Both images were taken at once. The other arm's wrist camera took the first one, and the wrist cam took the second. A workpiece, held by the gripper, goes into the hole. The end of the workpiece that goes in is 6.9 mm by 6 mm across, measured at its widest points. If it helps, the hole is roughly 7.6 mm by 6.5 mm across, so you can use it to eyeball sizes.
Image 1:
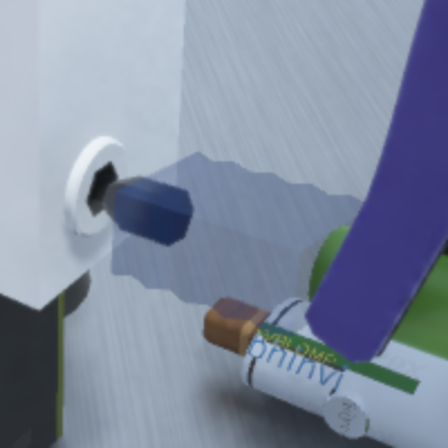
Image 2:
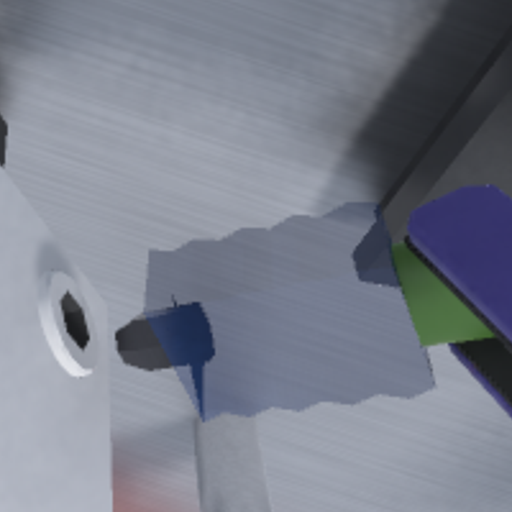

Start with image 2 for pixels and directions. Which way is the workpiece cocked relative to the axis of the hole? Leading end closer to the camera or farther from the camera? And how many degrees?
0°

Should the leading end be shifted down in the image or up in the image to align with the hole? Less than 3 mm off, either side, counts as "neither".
up

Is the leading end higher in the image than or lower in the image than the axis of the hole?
lower

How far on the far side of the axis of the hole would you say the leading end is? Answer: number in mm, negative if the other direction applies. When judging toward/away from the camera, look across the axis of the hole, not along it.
1

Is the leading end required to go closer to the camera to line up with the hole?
yes

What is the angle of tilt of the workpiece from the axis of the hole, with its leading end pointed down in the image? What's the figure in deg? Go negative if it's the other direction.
-4

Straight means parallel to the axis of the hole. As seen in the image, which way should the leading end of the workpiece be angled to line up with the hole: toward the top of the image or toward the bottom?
bottom

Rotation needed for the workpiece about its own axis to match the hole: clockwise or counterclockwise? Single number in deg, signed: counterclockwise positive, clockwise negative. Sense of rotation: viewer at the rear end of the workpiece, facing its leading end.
7

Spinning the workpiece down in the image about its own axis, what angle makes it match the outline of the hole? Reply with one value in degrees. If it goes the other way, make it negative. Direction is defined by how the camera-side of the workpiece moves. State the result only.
7
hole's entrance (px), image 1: (102, 189)
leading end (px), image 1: (112, 196)
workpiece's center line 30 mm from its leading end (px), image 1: (353, 276)
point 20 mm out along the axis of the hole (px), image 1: (252, 241)
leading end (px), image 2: (122, 345)
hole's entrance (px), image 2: (75, 320)
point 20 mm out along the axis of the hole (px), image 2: (255, 269)
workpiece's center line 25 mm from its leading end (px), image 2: (374, 301)
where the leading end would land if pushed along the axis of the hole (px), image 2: (90, 353)
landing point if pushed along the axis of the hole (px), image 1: (85, 187)

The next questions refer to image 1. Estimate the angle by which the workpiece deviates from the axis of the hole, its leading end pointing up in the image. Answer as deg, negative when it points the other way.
-1

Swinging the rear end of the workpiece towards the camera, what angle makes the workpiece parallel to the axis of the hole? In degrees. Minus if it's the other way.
-4

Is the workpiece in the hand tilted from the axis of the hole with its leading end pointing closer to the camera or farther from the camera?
farther
